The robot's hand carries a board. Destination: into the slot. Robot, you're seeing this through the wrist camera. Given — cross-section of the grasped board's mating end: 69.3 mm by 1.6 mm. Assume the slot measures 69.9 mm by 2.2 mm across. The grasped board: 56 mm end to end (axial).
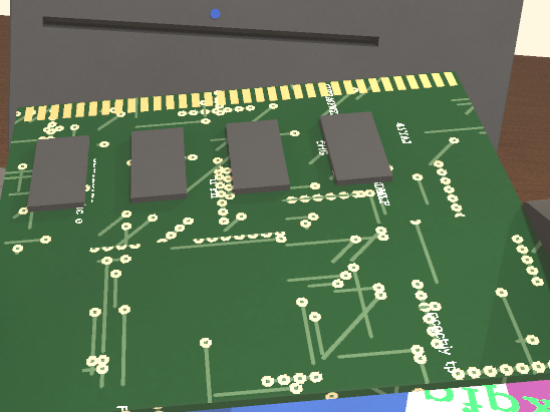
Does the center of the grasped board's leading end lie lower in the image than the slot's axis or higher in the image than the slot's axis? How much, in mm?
0 mm
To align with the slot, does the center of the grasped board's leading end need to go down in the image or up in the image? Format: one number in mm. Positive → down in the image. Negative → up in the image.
0
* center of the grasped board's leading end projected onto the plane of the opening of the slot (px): [214, 32]
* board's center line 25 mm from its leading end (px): [253, 200]
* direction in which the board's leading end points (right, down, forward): [-0.06, -0.58, 0.81]
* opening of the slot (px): [213, 31]
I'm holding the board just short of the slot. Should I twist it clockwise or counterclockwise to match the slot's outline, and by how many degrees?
Clockwise, 9 degrees.
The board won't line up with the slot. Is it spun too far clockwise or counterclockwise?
It's spun 9° too far counterclockwise.
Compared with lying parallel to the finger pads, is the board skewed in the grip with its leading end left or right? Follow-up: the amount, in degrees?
2 degrees right
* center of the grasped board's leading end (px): [237, 92]
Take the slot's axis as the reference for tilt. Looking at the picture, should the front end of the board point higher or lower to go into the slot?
lower
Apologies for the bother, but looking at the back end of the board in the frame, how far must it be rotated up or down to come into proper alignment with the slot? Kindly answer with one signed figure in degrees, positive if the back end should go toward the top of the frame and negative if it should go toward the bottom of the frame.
+20°
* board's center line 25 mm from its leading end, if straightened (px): [257, 145]
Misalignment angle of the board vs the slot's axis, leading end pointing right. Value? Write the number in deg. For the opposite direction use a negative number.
1
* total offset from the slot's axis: 0 mm
